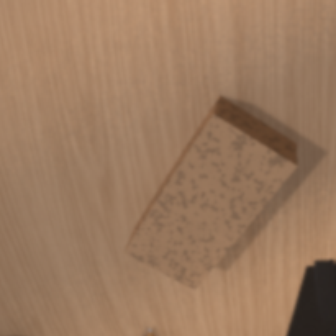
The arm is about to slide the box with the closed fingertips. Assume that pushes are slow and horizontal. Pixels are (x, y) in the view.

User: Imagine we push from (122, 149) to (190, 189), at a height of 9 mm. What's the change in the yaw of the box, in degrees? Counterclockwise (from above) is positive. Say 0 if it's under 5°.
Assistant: 0
